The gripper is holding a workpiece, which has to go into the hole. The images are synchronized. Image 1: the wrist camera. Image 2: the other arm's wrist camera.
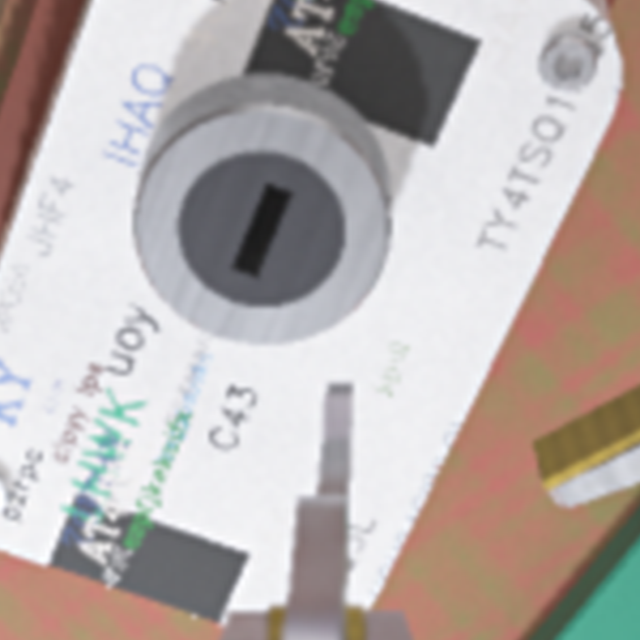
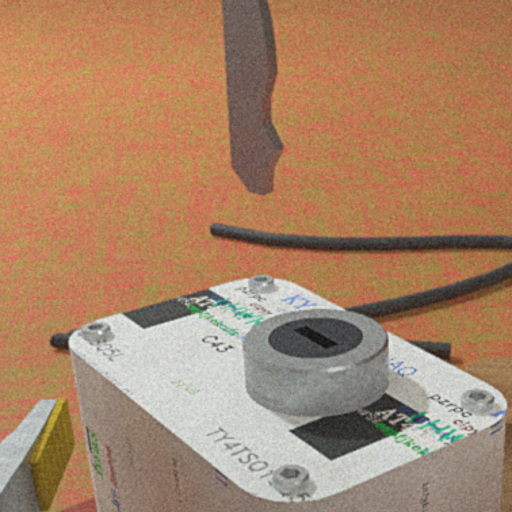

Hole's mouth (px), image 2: (315, 337)
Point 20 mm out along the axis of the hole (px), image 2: (310, 205)
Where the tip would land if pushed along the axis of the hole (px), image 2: (271, 350)
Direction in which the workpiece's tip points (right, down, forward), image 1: [0.04, -0.53, 0.84]
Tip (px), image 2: (261, 192)
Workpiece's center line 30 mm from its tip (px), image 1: (325, 607)

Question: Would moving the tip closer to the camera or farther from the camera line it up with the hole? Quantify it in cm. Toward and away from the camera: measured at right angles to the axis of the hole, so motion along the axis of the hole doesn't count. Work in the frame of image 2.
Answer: Farther, 0.36 cm

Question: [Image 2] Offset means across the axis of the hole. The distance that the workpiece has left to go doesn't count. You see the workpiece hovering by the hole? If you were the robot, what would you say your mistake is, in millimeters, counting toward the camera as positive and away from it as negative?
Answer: +3.6 mm
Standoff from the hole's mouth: 2.32 cm
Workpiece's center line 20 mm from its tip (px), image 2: (254, 32)

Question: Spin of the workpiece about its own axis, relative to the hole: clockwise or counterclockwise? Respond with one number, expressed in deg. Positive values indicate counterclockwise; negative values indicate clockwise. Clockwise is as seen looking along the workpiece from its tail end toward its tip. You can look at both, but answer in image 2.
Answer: 22

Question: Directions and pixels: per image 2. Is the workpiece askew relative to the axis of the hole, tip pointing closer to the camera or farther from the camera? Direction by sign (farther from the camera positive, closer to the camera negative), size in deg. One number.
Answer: -1
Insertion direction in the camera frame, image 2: [0.01, 0.87, 0.49]
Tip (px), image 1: (339, 396)
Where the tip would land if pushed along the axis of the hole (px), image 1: (342, 266)

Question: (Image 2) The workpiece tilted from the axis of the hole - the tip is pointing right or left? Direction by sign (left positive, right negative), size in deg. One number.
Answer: 1

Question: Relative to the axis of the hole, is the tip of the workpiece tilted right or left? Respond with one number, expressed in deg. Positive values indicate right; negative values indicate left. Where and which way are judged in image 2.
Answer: -1
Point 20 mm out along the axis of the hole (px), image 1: (252, 338)
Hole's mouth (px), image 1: (261, 230)

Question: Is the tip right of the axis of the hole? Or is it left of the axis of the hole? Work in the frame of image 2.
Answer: Left

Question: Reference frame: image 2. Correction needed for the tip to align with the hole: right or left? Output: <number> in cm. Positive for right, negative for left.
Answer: 0.64
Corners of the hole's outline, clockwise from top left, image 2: (293, 330), (306, 326), (339, 344), (325, 349)

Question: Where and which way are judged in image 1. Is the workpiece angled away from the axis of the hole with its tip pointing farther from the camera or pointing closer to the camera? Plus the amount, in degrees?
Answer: 0°
